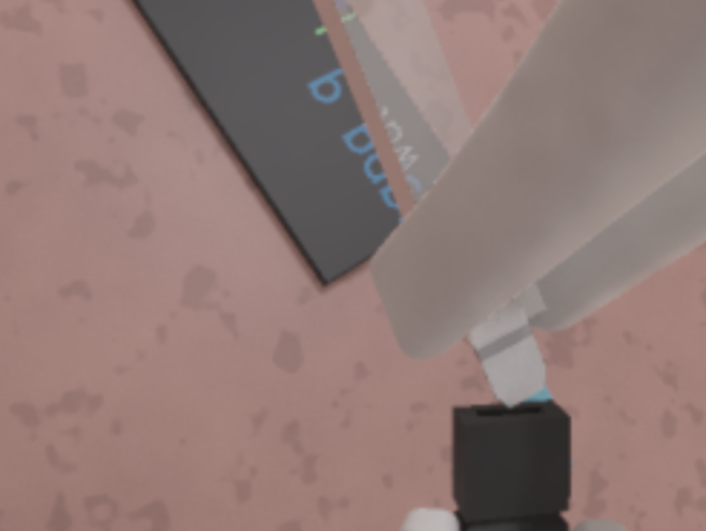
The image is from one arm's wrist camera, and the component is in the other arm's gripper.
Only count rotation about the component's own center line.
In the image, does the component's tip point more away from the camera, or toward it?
away

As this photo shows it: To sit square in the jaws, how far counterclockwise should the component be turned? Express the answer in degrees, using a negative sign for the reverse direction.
21.7

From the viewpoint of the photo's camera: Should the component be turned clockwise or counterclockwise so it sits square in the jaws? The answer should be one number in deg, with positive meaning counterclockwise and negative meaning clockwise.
21.7
